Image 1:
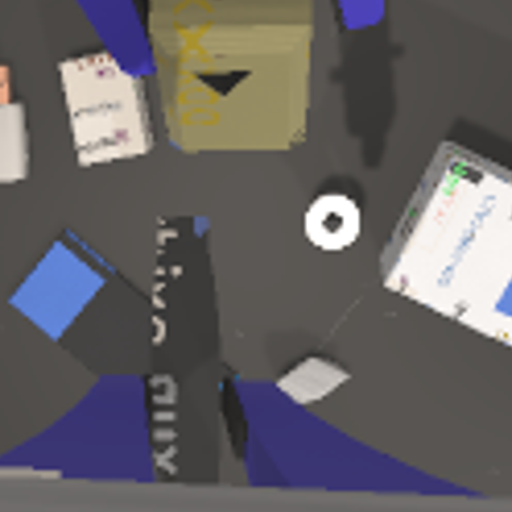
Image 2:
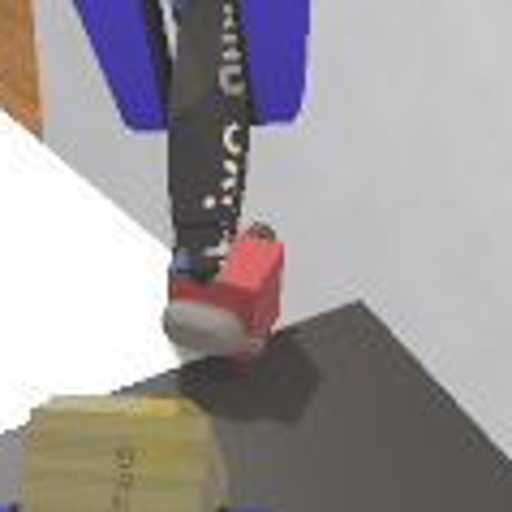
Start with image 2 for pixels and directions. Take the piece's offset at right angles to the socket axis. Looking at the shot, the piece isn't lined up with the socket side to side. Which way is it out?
Right
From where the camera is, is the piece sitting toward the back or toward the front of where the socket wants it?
back
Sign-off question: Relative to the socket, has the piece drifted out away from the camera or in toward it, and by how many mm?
Out away from the camera, 3.0 mm
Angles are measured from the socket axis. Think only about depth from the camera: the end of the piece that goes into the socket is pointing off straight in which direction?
Toward the camera
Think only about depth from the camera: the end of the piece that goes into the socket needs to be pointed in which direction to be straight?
Away from the camera
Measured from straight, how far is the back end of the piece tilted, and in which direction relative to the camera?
6°, away from the camera
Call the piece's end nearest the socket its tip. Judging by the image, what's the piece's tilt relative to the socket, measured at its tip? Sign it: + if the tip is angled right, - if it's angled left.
2°
